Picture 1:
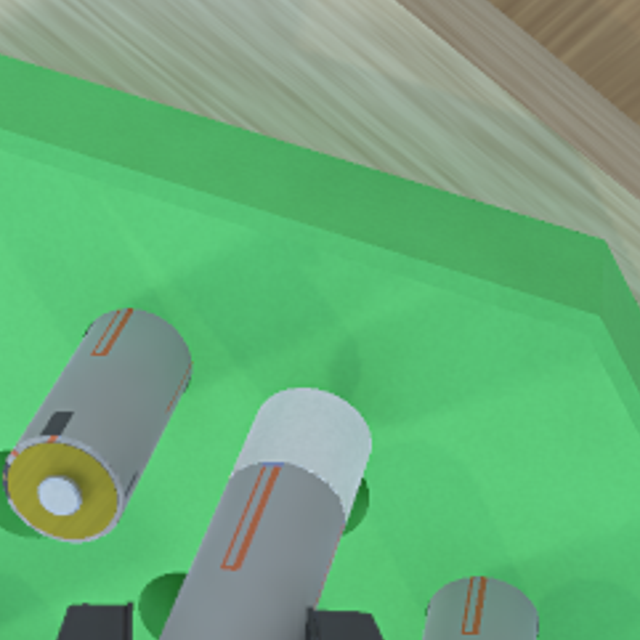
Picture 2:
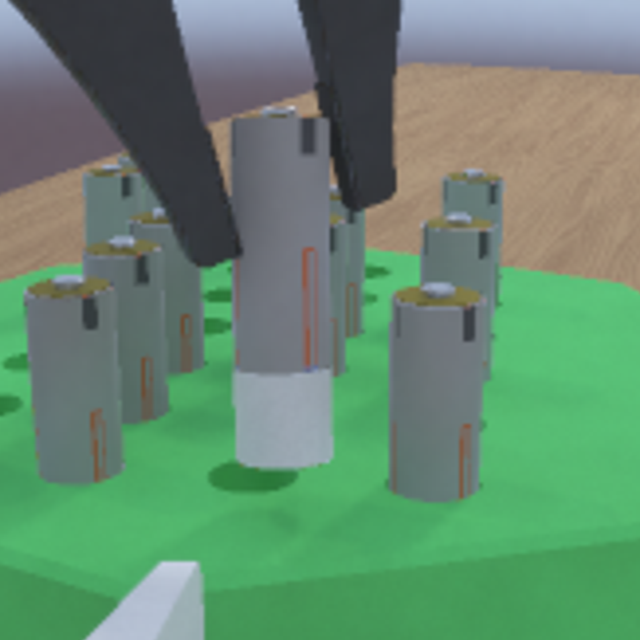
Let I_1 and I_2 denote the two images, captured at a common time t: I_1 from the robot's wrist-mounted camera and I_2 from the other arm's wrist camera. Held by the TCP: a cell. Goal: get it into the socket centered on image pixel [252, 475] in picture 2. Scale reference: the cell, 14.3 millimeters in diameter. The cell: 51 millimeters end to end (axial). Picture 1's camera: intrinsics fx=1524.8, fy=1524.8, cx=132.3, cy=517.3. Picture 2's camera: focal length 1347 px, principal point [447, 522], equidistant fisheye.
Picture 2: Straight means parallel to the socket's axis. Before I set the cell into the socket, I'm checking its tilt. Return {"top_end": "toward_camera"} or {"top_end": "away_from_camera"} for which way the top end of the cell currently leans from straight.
{"top_end": "away_from_camera"}
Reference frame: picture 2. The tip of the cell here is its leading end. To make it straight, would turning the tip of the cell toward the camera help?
No
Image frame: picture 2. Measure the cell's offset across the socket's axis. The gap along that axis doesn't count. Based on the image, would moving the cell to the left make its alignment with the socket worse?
No
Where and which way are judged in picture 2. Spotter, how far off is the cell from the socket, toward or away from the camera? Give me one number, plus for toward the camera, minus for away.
+13.1 mm
